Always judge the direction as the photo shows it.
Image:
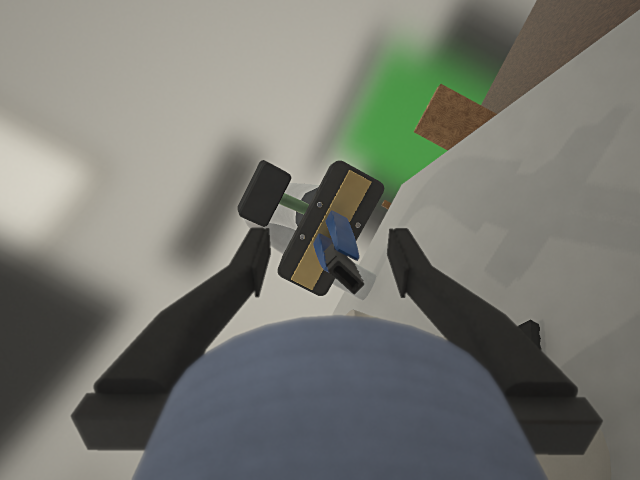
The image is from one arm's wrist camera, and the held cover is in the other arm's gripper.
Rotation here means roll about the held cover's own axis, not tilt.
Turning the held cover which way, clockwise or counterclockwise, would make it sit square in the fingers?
counterclockwise
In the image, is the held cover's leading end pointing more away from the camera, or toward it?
toward
